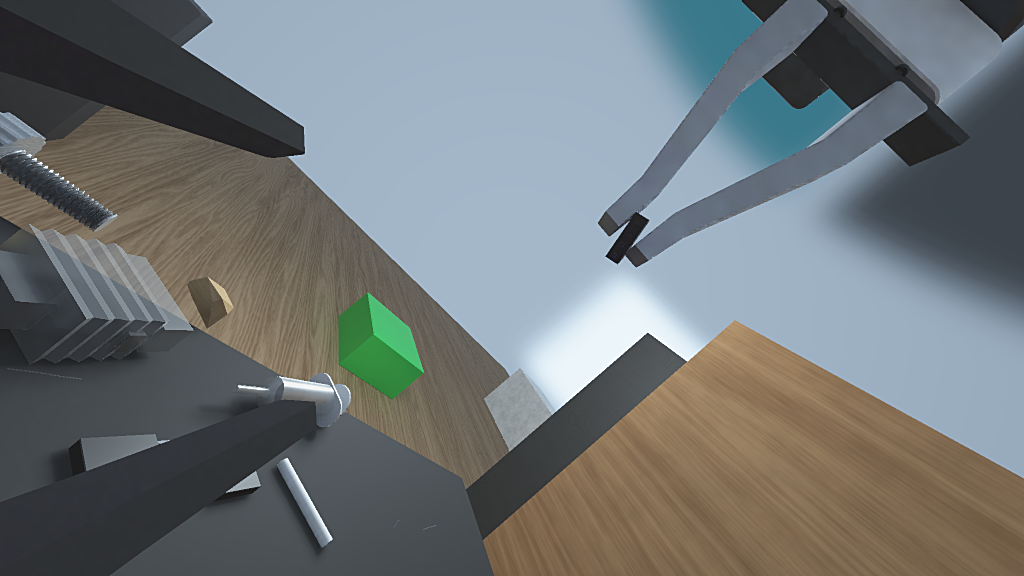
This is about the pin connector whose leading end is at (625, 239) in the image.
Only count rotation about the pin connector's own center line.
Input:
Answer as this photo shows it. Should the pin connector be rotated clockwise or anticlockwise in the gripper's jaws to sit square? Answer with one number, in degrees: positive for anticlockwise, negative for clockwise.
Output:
-16
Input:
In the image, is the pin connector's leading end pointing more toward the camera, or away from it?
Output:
toward
